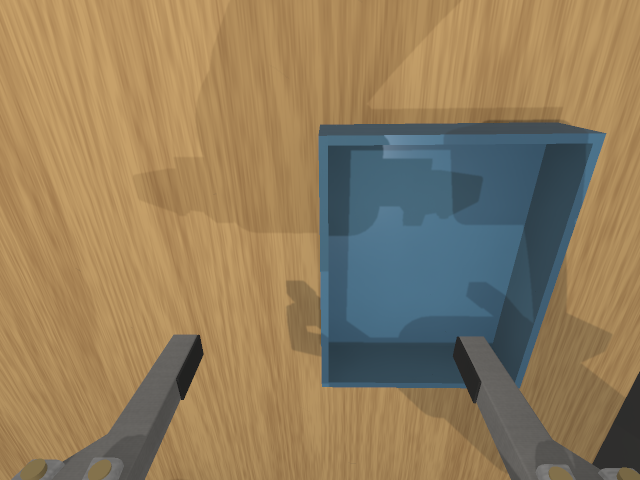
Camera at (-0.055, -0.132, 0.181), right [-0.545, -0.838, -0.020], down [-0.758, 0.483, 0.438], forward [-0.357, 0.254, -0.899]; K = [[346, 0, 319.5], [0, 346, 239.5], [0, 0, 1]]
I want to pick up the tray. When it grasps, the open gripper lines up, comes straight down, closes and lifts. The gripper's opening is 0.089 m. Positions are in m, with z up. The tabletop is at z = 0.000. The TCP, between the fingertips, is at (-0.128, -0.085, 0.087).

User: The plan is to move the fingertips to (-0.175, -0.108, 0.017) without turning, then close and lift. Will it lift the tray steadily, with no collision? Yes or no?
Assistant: No
